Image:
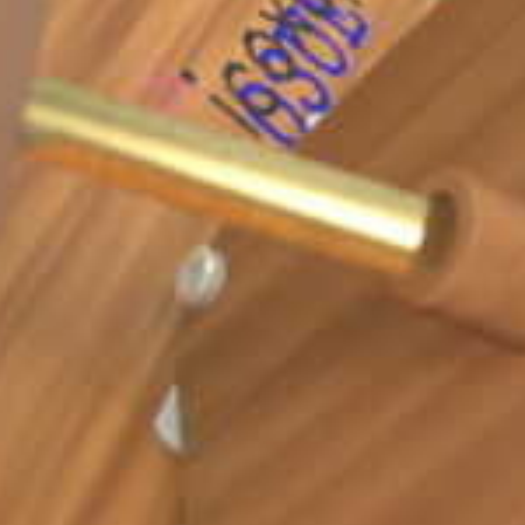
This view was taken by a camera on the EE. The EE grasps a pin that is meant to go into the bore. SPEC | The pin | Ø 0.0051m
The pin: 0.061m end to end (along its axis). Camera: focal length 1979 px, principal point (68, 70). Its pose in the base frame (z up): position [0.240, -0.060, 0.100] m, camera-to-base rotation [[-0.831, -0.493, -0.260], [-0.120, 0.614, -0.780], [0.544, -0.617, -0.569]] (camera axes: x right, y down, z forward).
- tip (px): (415, 241)
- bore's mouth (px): (427, 234)
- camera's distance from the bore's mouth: 11.8 cm
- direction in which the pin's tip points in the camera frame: [0.94, 0.30, -0.17]
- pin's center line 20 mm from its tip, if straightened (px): (129, 112)
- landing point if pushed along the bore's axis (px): (436, 250)
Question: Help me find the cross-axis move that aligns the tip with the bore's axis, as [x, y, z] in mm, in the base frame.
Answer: [0.3, -1.5, -0.4]
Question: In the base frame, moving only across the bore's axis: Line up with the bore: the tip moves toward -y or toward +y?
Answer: -y
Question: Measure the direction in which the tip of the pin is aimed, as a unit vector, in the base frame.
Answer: [-0.88, 0.21, 0.42]
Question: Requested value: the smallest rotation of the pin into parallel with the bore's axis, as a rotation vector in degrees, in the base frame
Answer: [4, -25, 22]
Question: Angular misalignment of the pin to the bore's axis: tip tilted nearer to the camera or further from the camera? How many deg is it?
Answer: nearer, 33°
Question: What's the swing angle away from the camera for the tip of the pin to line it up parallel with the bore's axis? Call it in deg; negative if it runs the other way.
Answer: 33
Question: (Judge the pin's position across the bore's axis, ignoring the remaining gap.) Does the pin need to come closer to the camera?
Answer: No.
